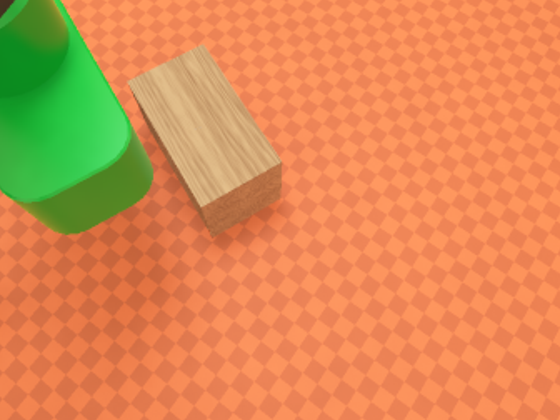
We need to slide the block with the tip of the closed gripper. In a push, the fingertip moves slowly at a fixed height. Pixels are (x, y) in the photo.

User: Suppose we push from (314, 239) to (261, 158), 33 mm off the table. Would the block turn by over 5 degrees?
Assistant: Yes.
